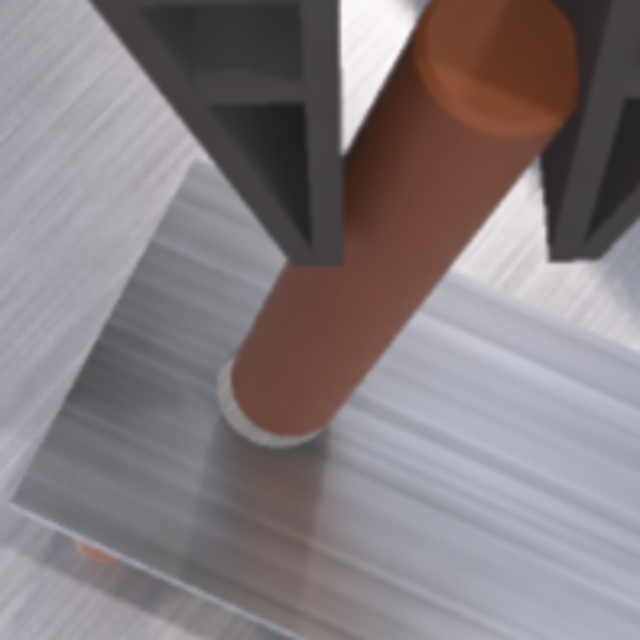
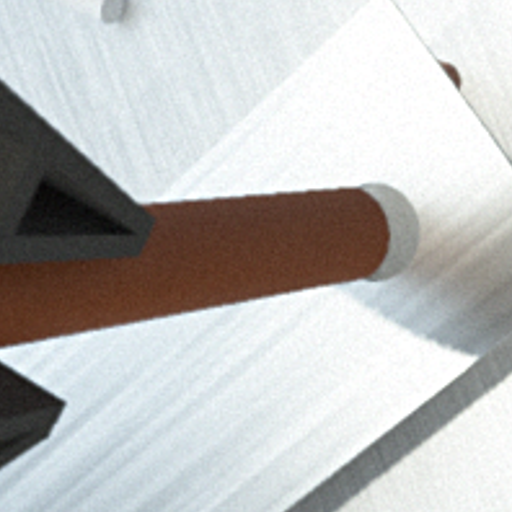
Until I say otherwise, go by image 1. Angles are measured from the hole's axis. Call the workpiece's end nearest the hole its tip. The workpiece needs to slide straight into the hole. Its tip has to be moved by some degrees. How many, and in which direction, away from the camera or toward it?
4 degrees, toward the camera.
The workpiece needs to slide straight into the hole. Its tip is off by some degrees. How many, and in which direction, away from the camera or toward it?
4 degrees, away from the camera.
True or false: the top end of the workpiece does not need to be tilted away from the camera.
False
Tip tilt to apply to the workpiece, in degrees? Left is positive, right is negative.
-8°
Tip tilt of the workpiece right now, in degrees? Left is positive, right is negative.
+8°
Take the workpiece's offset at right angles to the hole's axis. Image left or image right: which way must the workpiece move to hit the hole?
Image left
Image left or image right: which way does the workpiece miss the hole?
Image right
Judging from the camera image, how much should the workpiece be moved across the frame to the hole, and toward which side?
0.7 mm toward the left
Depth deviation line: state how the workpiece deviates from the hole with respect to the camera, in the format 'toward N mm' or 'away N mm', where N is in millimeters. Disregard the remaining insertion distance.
toward 0.6 mm
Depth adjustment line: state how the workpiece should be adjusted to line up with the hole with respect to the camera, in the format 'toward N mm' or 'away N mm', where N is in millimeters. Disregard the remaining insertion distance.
away 0.6 mm
